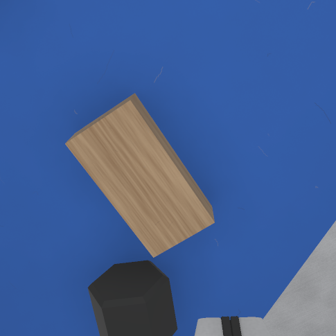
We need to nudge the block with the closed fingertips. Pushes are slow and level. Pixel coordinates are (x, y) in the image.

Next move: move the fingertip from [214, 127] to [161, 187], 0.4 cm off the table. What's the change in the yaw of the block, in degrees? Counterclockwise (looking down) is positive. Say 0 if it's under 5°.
-33
